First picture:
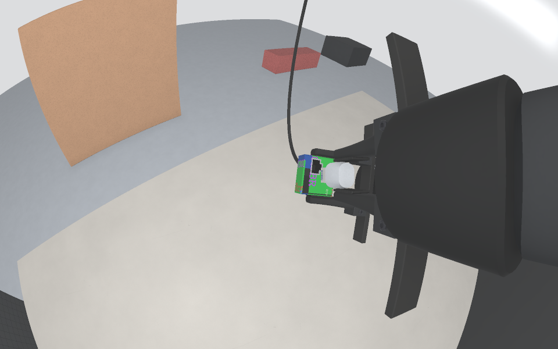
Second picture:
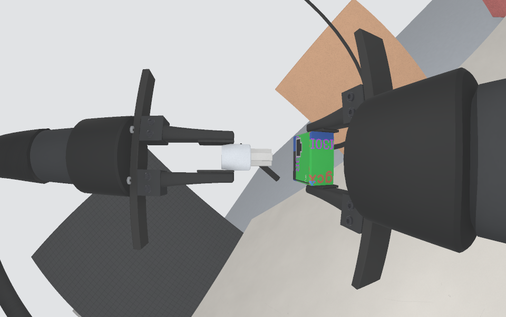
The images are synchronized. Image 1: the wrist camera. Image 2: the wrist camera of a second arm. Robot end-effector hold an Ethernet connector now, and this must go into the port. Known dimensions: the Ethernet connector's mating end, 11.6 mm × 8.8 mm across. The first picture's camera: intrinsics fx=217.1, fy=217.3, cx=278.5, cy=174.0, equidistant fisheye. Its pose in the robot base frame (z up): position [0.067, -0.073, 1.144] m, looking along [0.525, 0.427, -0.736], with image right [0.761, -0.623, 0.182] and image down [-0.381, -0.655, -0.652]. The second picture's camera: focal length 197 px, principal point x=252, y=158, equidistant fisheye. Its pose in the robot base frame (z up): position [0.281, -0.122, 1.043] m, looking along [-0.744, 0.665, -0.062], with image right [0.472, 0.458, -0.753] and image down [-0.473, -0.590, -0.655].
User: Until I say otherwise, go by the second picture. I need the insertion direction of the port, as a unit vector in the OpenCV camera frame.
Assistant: [0.99, 0.01, 0.17]
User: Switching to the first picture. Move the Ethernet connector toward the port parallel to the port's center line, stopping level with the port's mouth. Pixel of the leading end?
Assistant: x=314, y=175
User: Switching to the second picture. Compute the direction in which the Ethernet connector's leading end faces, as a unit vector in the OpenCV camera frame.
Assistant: [0.99, 0.01, 0.17]
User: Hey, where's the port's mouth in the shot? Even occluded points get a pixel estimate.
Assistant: x=298, y=147
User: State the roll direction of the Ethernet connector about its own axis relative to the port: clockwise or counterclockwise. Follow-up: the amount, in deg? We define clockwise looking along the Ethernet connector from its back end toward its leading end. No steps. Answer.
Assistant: 6° counterclockwise
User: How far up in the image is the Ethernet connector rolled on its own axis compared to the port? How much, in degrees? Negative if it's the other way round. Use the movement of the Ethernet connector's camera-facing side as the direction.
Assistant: 6
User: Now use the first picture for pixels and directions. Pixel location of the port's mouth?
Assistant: x=315, y=166
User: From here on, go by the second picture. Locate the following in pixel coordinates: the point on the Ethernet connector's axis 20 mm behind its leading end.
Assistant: x=242, y=157
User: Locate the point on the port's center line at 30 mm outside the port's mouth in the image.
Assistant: x=258, y=146
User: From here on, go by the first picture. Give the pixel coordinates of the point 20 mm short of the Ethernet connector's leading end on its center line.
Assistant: x=336, y=175
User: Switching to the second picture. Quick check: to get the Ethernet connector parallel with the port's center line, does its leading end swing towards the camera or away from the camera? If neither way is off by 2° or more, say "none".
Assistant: none
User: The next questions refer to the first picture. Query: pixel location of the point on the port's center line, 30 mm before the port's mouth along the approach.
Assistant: x=331, y=165
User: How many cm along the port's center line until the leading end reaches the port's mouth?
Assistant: 2.11 cm
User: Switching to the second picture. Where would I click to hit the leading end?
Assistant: x=270, y=157
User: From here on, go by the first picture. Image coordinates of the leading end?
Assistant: x=324, y=175
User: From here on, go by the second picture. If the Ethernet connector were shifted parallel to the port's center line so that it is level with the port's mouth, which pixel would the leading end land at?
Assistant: x=298, y=158
